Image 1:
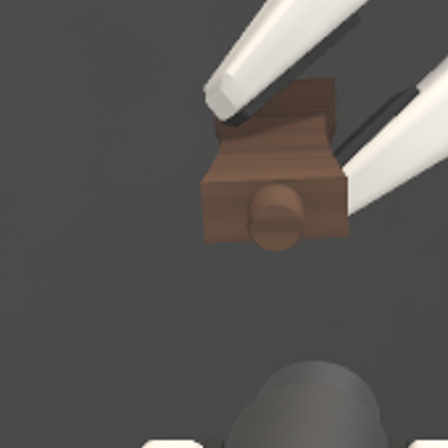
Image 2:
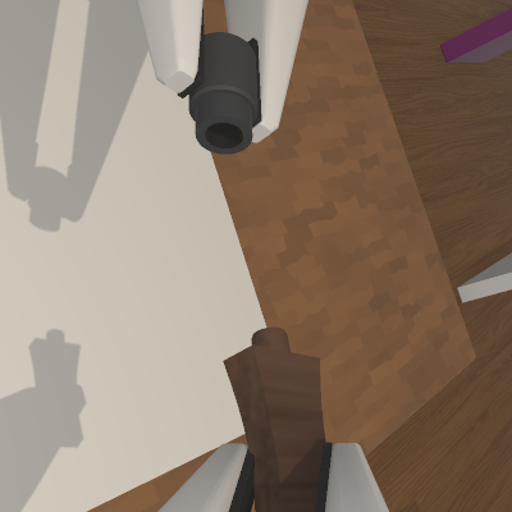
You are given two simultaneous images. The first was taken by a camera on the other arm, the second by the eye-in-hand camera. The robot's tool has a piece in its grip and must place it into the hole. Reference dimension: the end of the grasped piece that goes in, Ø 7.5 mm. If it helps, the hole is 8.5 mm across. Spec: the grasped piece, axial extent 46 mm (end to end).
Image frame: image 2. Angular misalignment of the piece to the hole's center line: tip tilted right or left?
Left
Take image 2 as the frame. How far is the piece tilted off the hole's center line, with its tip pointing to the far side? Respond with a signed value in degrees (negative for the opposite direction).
-3
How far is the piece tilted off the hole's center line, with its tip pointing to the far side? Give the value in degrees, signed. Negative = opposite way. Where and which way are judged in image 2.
-3
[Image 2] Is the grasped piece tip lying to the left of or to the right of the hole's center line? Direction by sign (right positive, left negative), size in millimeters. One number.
8.0
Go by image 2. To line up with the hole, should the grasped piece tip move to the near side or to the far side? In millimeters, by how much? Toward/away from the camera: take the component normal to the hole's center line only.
Near side, 5.9 mm
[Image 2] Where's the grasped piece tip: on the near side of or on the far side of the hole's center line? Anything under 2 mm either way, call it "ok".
Far side
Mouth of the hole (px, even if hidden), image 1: (316, 416)
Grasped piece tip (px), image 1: (276, 228)
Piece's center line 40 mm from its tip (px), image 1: (275, 120)
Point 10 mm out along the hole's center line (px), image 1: (326, 369)
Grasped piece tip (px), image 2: (268, 333)
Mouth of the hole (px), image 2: (224, 135)
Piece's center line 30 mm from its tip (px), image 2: (293, 476)
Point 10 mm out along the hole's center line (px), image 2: (224, 171)
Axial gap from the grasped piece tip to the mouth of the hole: 46.6 mm
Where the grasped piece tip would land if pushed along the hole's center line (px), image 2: (260, 154)
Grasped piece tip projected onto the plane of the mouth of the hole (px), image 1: (217, 406)
